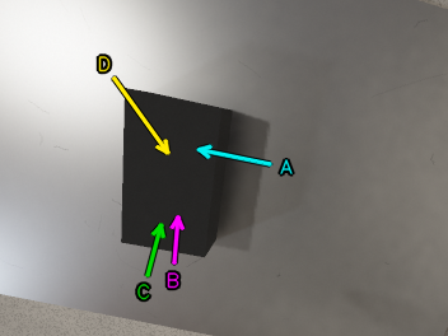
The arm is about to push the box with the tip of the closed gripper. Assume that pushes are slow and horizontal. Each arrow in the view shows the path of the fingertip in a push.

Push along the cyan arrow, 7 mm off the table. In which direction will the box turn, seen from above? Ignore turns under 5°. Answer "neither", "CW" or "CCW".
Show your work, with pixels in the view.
The push goes from [269, 164] to [199, 149].
In the view, it goes mostly left.
The center of mass is at [177, 175]. Projected to the push's height, it's at [181, 173].
The push's line passes above the center of mass.
Pushing left, above the center of mass, turns it counterclockwise.
Answer: CCW
